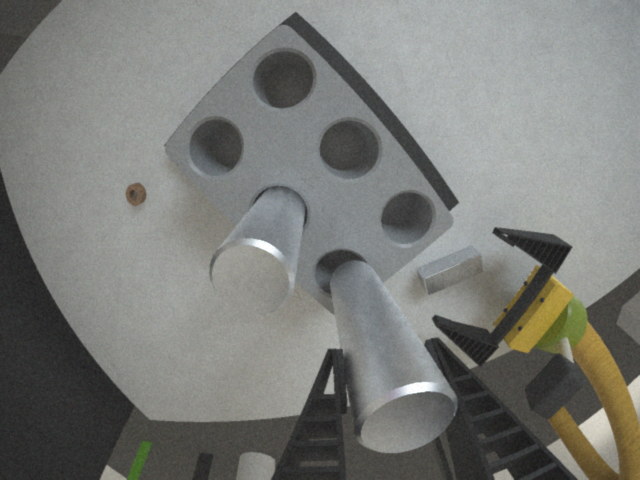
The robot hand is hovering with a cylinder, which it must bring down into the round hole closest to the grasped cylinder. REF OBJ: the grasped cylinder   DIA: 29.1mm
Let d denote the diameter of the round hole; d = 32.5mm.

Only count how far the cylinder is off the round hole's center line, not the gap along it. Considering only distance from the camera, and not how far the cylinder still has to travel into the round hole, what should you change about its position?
Move it closer to the camera
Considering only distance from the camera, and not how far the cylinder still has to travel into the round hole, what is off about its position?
It is too far from the camera
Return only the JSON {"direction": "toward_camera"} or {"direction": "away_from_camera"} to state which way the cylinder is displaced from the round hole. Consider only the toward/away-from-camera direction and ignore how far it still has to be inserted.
{"direction": "away_from_camera"}
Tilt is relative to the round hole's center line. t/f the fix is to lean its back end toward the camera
false
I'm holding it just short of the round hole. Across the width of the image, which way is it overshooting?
To the right.
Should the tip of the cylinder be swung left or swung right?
It should be swung right.
